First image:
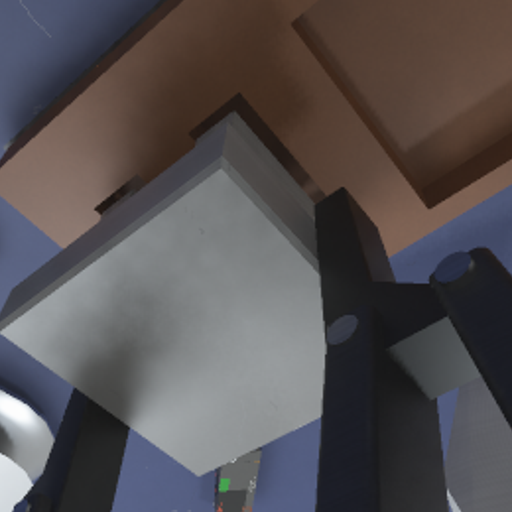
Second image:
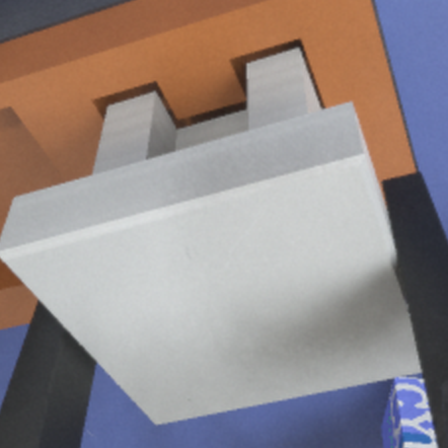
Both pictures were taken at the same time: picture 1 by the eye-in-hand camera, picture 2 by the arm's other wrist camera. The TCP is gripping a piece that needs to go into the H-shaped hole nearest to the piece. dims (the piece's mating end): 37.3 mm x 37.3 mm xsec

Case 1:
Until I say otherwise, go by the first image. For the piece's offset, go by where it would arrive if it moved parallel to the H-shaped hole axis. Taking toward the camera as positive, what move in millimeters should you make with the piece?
1 mm

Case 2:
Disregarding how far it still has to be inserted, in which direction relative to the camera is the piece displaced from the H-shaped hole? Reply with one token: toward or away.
away

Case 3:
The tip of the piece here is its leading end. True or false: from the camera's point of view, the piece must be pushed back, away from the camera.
False

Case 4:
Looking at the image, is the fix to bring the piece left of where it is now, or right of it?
The fix is to bring it right.
